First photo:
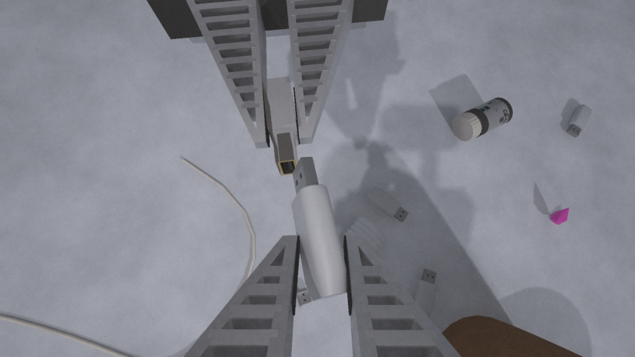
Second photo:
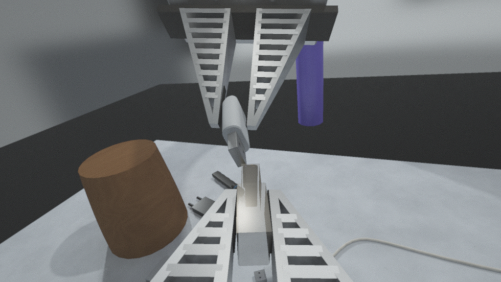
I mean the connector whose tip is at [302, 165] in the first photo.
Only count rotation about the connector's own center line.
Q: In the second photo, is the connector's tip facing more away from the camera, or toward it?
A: Toward

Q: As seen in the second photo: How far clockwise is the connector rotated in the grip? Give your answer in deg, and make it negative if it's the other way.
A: -19

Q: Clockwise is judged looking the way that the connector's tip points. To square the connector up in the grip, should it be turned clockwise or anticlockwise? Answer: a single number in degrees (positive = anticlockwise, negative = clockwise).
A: 19

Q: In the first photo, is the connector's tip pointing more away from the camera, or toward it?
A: Away
